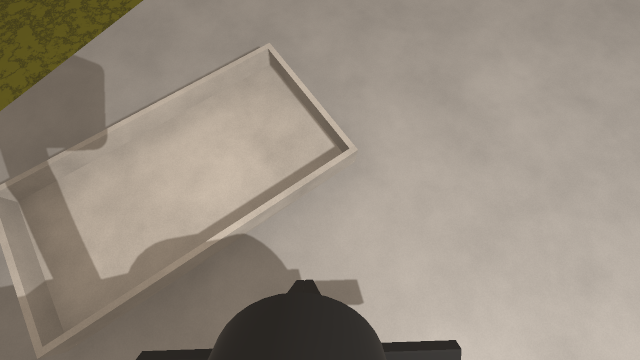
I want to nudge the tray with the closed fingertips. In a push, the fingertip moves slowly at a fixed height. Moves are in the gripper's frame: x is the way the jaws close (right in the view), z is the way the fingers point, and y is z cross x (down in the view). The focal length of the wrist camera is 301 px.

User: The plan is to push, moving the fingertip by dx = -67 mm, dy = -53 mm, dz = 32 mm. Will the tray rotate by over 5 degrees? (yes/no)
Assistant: no
